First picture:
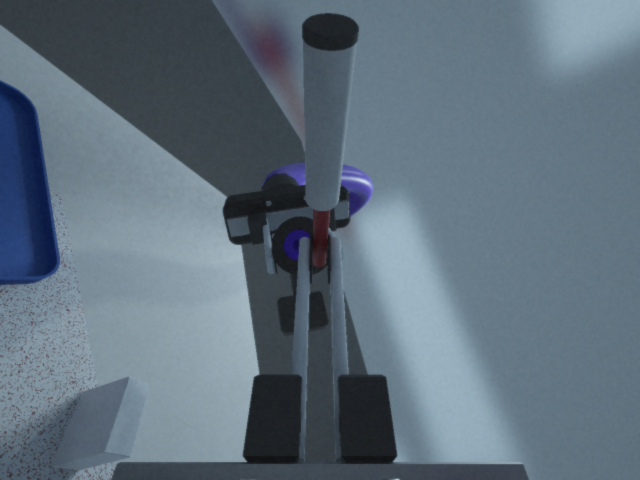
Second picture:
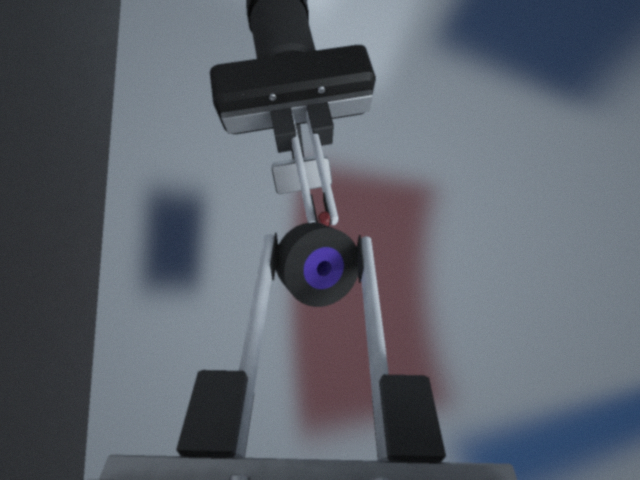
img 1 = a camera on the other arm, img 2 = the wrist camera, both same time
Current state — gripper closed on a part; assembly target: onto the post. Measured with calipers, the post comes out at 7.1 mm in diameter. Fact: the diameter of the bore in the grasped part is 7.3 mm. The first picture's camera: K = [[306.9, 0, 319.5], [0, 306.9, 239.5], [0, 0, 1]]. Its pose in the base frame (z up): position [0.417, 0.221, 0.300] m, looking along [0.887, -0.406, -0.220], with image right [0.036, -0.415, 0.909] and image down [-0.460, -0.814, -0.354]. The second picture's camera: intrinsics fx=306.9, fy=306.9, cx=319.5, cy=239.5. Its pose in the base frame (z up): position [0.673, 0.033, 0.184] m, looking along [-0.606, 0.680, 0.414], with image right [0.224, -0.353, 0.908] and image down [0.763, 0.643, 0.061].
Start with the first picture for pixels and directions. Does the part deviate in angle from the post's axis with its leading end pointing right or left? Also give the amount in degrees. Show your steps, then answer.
Leading end at (298, 244)
10 mm back along its center line: (303, 246)
If it were straight, that would be at (298, 253)
The difference has a component of 4.7 px right
At about 1.53 px/mm, that's 4.7 / 1.53 = 3.1 mm
Its back end leans asin(3.1 / 10) = 18° that way, so its leading end points left
Final answer: 18° left
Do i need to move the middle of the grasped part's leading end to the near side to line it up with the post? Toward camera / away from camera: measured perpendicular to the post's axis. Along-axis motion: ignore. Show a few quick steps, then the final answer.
The first picture: leading end at (298, 244), post at (319, 262)
The second picture: leading end at (310, 258), post at (324, 216)
Let g be the gap along the axis, d the offset away from the first picture's camera, and s the offset to the right in the first picture
s ≈ -11.9 mm
In the first picture it looks -10.4 mm out along the axis: 0.51 g - 0.86 d - 0.06 s = -10.4
In the second picture it looks -21.4 mm out along the axis: 0.25 g - 0.93 d + 0.25 s = -21.4
Solving: g = 21.2 mm, d = 25.5 mm
Final answer: yes
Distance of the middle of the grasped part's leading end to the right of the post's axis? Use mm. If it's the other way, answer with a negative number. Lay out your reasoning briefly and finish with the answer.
Leading end at (298, 244), post at (319, 262)
Gap along the axis ≈ 20.6 mm
Pushed straight on, it lands at (296, 224)
Its miss has a component of 21.8 px left
Scale that way ≈ 1.82 px/mm
Offset = 21.8 / 1.82 = 12.0 mm
Final answer: -12.0
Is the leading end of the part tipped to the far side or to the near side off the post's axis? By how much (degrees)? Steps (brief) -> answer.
Leading end at (298, 244)
10 mm back along its center line: (303, 246)
If it were straight, that would be at (298, 253)
The difference has a component of 5.2 px to the far side
At about 1.28 px/mm, that's 5.2 / 1.28 = 4.1 mm
Its back end leans asin(4.1 / 10) = 24° that way, so its leading end points to the near side
Final answer: 24° to the near side
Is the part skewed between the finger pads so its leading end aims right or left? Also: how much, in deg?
Can't tell exactly from this view: somewhere between 65° left and 2° left. A closer look or another angle would help.
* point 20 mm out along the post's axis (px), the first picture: (318, 280)
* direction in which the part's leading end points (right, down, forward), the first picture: [-0.27, -0.15, -0.95]
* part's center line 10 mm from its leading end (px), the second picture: (317, 263)
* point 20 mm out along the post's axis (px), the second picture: (325, 207)
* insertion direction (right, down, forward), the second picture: [-0.01, 0.17, 0.98]
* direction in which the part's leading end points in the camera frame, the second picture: [-0.38, -0.20, 0.90]
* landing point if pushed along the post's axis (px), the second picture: (310, 262)
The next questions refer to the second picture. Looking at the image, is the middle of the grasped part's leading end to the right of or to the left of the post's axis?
left
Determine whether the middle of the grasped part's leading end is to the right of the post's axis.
no
